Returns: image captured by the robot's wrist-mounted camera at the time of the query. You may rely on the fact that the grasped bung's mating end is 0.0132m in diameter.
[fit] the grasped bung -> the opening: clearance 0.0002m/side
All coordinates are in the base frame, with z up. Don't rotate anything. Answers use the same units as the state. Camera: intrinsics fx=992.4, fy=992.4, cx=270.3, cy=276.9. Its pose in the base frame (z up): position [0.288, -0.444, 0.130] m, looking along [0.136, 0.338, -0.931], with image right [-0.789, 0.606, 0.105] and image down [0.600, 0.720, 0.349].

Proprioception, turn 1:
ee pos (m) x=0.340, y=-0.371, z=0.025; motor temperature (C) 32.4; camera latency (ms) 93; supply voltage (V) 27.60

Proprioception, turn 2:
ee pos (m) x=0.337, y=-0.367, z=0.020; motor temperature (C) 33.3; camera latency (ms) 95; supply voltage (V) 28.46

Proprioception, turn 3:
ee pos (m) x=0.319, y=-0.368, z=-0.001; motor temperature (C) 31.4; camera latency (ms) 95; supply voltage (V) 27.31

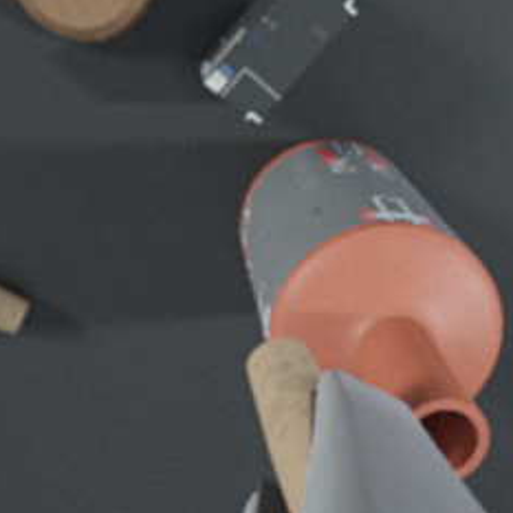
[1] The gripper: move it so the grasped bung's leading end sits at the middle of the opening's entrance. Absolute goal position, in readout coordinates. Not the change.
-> x=0.307, y=-0.332, z=-0.009
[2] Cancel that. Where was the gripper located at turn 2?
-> x=0.337, y=-0.367, z=0.020
